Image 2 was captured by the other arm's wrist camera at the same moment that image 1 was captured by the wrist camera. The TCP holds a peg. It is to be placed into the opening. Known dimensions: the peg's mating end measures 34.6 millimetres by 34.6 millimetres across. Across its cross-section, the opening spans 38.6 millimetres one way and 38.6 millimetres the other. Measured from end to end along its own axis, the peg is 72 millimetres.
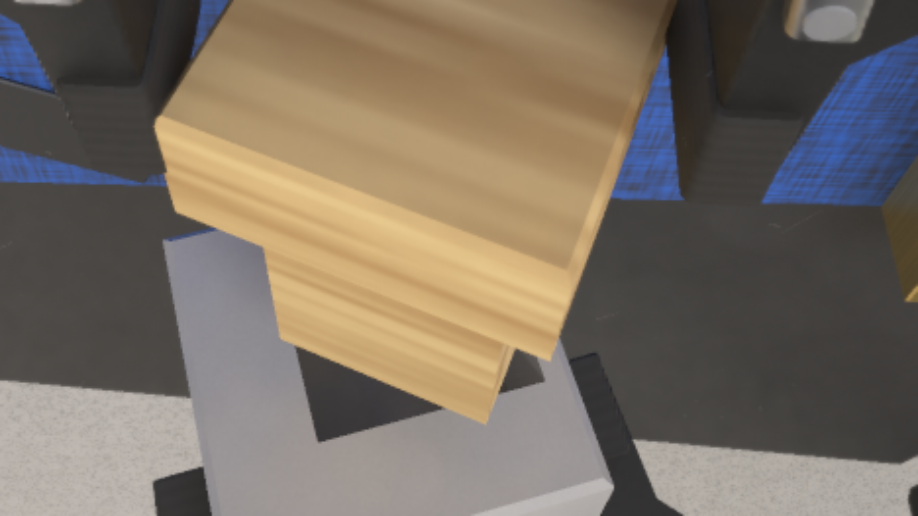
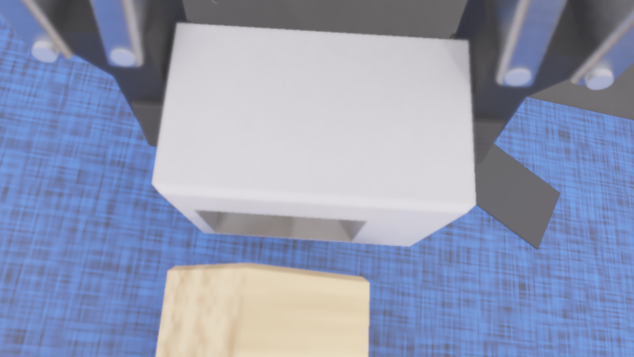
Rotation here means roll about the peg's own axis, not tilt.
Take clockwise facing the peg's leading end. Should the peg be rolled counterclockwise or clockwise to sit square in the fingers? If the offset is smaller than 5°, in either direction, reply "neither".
Clockwise

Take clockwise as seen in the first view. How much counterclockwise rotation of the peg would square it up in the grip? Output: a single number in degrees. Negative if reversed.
20
